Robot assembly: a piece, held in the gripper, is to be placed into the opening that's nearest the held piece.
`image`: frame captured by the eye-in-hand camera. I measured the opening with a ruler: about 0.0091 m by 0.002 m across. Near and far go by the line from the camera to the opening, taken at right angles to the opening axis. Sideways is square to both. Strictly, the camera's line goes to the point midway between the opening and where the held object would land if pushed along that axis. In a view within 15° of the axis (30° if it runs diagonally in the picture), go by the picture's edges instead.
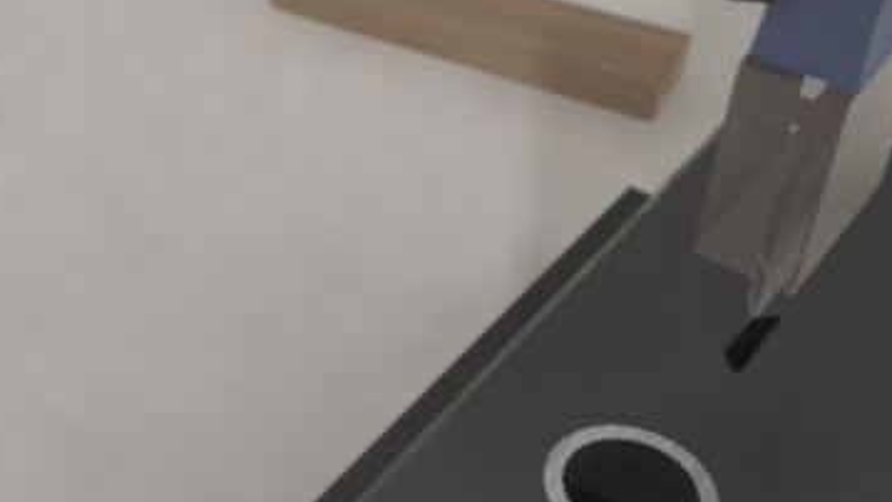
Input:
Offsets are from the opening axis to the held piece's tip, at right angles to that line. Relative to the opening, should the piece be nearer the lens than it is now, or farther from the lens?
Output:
Farther
